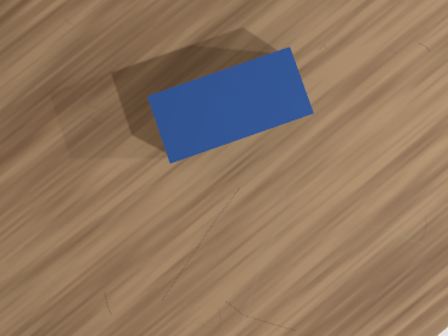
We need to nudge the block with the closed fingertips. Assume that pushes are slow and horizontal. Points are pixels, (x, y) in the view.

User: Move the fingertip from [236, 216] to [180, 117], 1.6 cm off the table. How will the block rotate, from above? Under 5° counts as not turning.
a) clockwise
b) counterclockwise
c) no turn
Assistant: a
